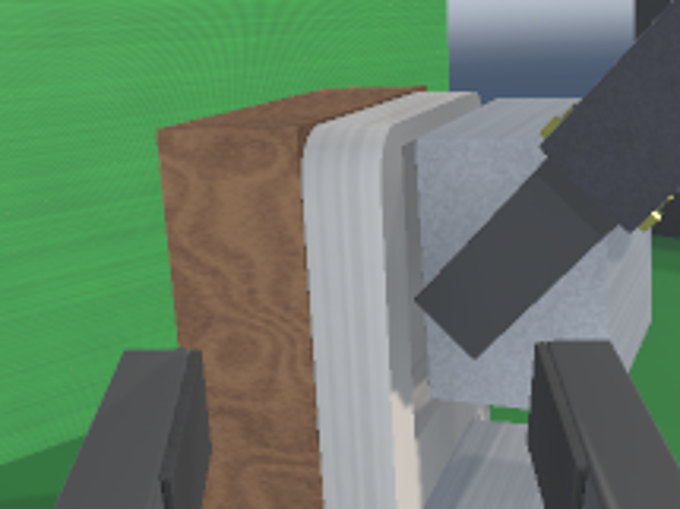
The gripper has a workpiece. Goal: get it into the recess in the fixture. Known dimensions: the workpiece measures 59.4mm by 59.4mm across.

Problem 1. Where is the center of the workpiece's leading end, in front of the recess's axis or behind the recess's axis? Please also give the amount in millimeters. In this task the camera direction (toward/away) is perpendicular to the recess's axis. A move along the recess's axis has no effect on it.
Hard to tell from this view: probably between 3.0 mm in front and 10.0 mm behind. A closer look or another angle would help.

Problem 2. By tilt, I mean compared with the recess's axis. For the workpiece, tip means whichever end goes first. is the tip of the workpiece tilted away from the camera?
yes

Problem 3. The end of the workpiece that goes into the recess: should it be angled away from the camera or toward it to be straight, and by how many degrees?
Toward the camera, 6°

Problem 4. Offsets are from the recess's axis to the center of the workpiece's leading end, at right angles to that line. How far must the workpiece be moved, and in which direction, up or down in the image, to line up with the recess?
6.2 mm down

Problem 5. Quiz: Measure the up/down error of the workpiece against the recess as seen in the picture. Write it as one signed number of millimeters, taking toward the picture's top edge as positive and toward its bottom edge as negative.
+6.2 mm

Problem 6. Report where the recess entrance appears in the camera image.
(446, 261)

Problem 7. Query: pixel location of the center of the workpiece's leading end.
(465, 236)

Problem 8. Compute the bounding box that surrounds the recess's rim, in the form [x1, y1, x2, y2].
[401, 111, 478, 443]

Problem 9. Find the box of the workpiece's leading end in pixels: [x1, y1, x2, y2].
[414, 98, 504, 397]

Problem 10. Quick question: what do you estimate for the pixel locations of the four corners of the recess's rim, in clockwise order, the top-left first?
(401, 146), (472, 111), (478, 344), (414, 443)

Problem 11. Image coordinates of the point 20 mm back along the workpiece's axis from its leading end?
(546, 240)

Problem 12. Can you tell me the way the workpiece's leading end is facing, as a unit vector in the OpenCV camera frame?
[-0.92, -0.05, 0.40]

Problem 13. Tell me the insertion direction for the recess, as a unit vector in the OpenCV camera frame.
[-0.95, -0.03, 0.30]

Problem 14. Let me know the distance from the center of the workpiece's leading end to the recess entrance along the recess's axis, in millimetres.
4.5

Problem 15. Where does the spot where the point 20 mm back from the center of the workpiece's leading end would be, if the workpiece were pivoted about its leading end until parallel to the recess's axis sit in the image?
(547, 239)

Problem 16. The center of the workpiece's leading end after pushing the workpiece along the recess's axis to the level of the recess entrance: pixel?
(447, 236)
